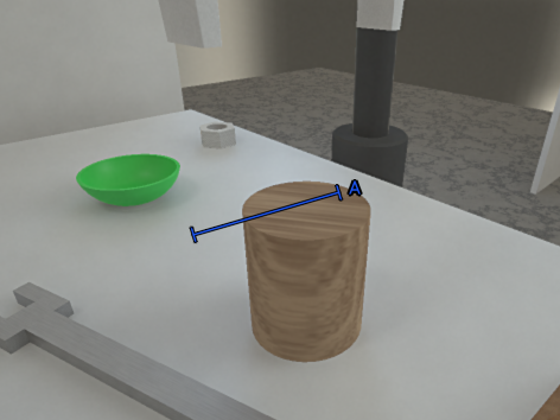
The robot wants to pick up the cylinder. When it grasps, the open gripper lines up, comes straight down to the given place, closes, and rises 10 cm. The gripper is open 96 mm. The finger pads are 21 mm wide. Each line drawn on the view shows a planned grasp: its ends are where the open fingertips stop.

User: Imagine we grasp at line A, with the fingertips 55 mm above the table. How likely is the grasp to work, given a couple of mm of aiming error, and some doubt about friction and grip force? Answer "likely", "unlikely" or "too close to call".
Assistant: unlikely
